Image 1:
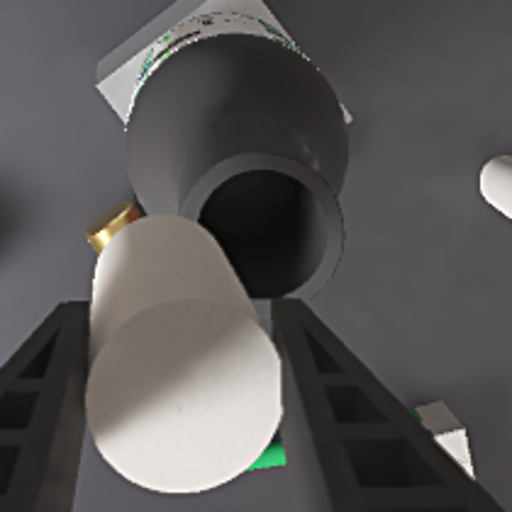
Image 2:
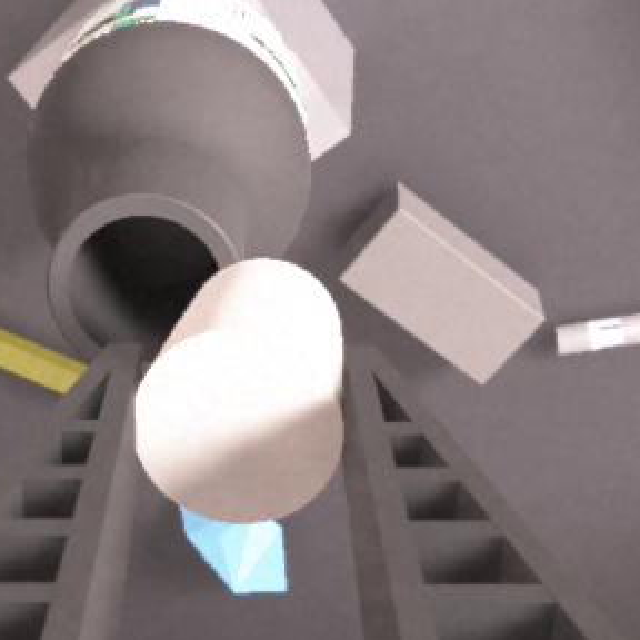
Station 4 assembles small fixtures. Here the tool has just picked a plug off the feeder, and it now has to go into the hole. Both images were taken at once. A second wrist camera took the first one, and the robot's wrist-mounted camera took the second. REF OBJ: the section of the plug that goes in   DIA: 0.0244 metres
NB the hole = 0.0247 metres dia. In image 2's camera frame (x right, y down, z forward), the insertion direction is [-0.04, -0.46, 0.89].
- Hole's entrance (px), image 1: (261, 234)
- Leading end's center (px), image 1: (161, 279)
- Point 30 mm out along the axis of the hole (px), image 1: (279, 298)
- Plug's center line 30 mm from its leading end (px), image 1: (181, 372)
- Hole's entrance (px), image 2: (145, 290)
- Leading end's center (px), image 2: (264, 333)
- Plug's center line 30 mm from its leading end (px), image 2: (242, 412)
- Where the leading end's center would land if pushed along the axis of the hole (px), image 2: (262, 287)
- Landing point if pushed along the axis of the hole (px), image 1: (162, 240)
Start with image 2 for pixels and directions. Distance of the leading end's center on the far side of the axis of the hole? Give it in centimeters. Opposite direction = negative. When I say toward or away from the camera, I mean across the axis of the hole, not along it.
-0.2
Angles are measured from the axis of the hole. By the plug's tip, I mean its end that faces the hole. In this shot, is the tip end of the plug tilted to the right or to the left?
It's tilted to the right.
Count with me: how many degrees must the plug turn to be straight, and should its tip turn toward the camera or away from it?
2 degrees, toward the camera.
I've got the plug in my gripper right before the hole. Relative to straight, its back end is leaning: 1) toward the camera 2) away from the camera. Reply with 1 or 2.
1
